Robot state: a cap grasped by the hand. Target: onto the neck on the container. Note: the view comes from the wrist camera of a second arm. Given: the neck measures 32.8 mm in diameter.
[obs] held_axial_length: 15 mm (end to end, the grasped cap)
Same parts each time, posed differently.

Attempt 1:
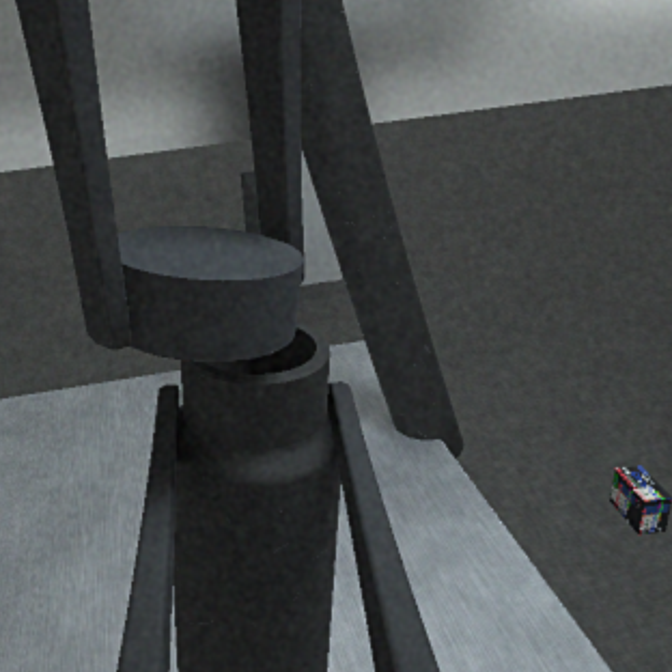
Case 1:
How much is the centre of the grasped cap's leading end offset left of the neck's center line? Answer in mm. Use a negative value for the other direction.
11
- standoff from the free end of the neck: 13 mm

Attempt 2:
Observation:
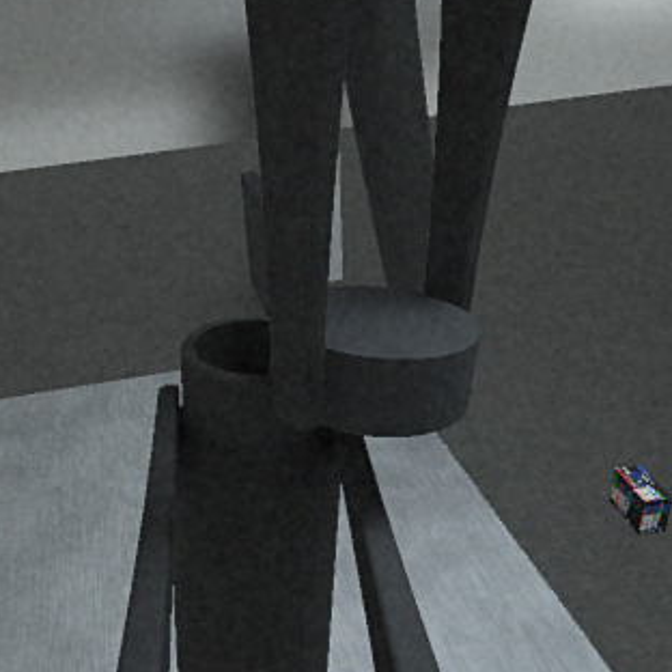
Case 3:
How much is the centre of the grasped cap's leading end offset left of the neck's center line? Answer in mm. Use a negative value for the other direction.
-23
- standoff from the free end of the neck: 2 mm

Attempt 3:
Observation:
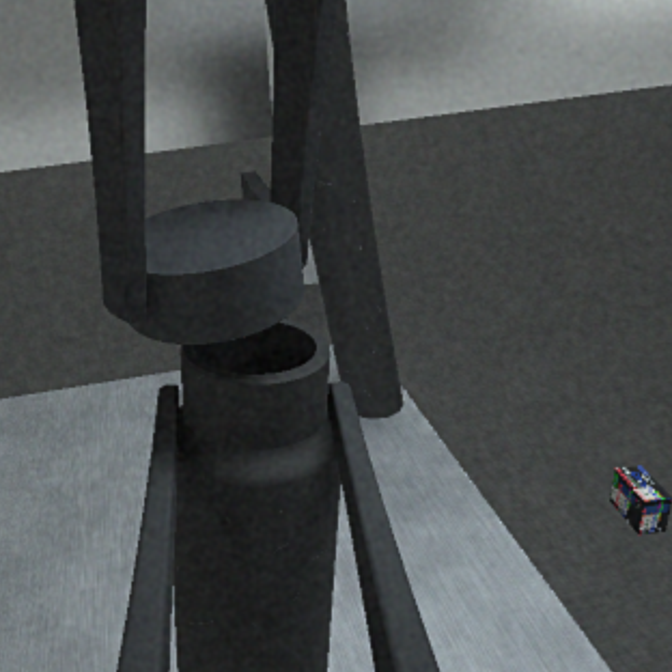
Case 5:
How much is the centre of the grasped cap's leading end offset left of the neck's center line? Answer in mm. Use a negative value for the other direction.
8
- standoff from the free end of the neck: 13 mm

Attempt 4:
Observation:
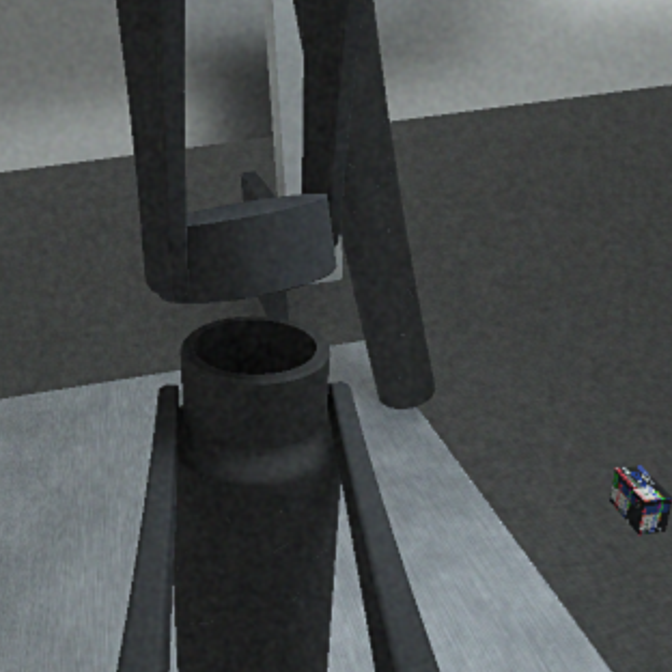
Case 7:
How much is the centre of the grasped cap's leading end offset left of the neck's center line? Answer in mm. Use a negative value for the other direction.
2
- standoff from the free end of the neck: 16 mm

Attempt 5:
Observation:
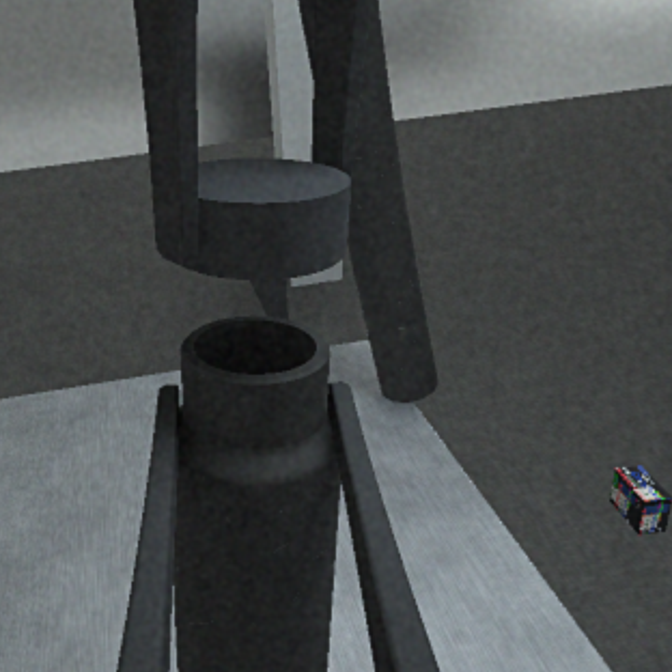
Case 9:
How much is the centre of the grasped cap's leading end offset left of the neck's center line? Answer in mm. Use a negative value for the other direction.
0
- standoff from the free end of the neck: 22 mm

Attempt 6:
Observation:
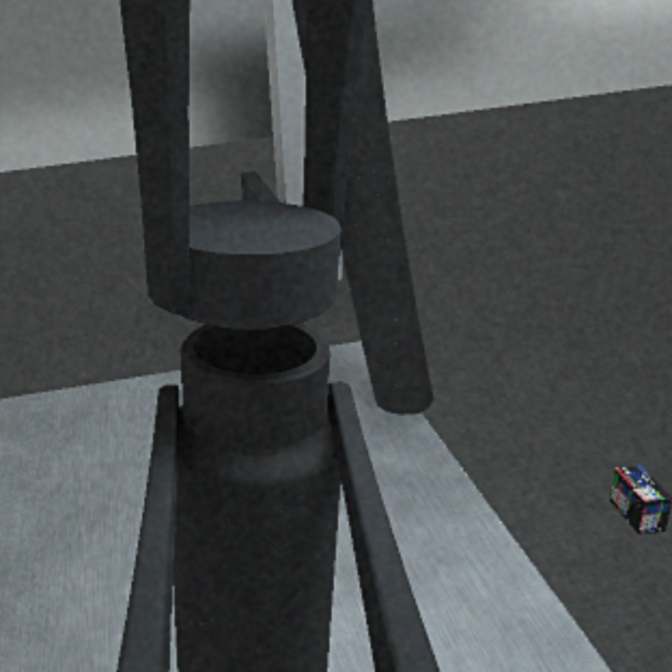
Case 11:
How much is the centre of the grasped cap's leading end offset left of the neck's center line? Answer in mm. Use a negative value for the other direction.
2
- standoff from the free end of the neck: 13 mm

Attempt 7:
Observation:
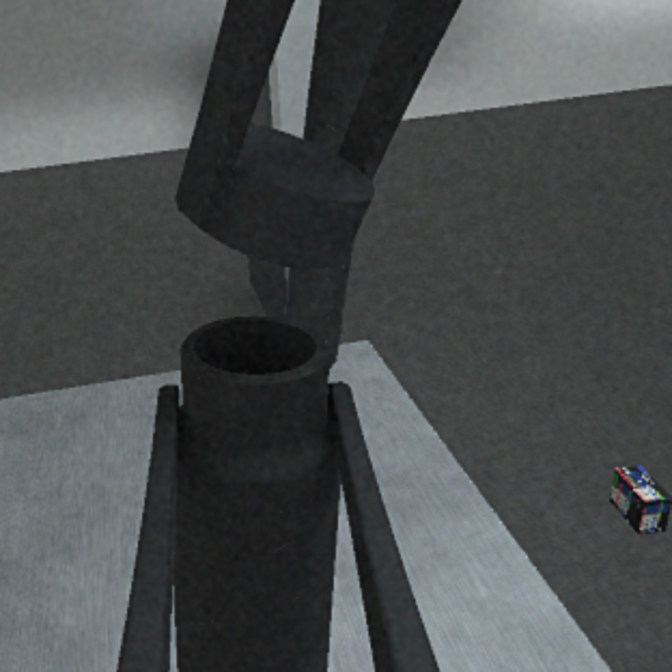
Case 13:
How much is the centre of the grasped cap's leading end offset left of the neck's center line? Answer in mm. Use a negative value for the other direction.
-1
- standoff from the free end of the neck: 27 mm

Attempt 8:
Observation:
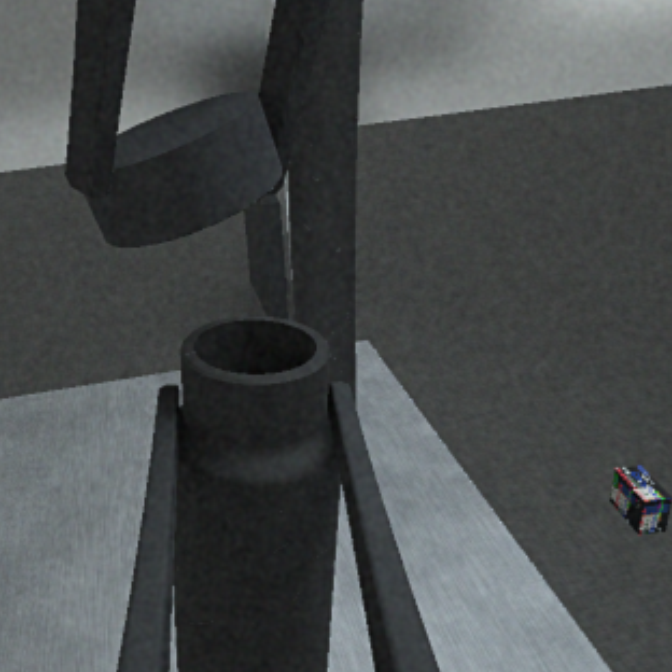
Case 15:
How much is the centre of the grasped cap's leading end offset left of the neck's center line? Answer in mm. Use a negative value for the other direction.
13
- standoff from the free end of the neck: 33 mm
